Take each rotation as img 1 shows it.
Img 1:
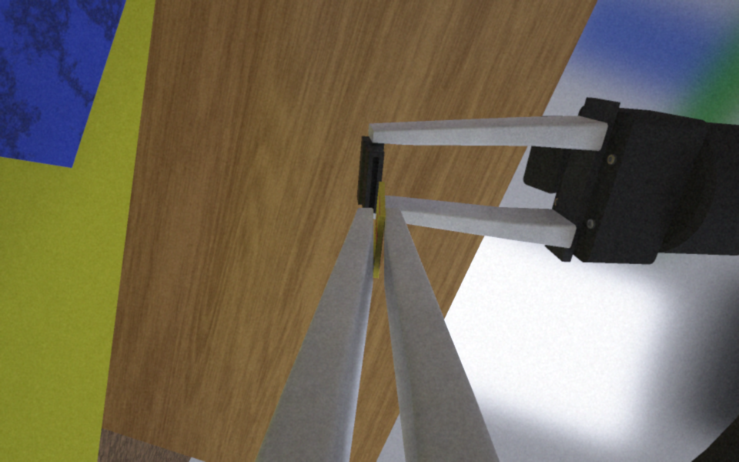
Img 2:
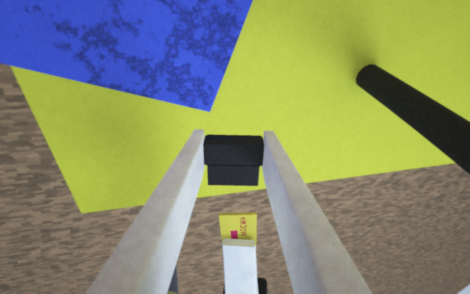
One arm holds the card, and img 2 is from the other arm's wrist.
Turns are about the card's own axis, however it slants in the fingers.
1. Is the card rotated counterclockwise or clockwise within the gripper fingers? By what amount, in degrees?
clockwise, 5°
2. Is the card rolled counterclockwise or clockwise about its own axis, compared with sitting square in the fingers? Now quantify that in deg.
clockwise, 5°
